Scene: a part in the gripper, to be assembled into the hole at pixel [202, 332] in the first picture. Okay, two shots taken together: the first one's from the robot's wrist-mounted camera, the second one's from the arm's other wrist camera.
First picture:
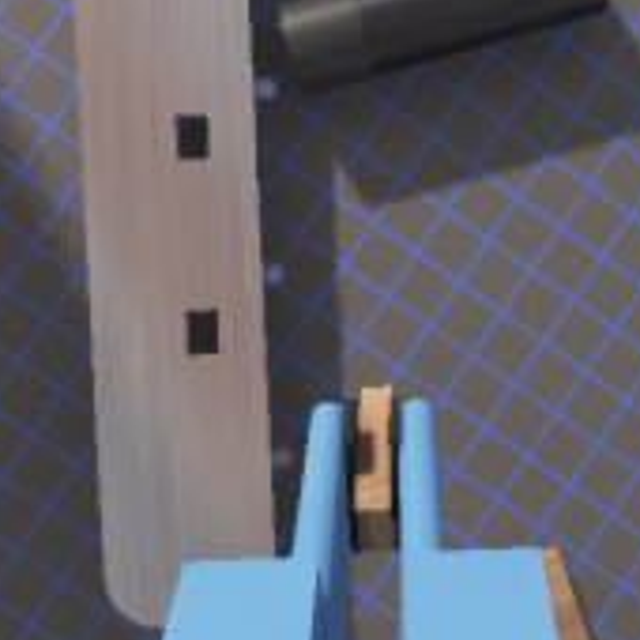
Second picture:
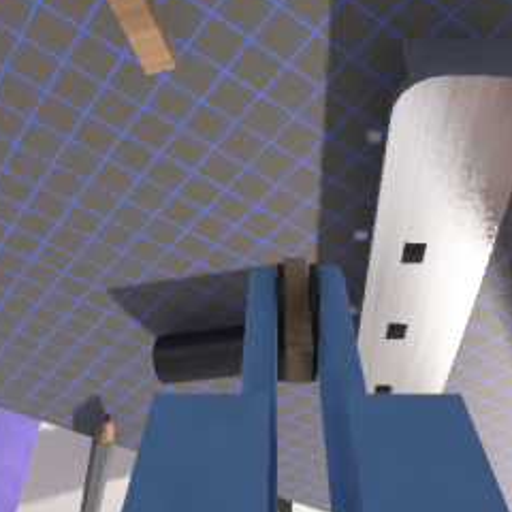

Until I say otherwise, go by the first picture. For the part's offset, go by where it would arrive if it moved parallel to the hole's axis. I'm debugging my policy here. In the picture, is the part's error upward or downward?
Downward

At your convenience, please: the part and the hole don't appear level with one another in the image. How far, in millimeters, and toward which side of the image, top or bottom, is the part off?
Toward the bottom, 13.9 mm

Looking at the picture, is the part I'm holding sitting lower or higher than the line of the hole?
lower

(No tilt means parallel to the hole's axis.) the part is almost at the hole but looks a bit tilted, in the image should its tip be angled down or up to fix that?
its tip should be angled down.

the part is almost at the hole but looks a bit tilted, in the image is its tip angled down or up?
its tip is angled up.

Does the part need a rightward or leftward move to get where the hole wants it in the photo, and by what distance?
Leftward, 34.3 mm
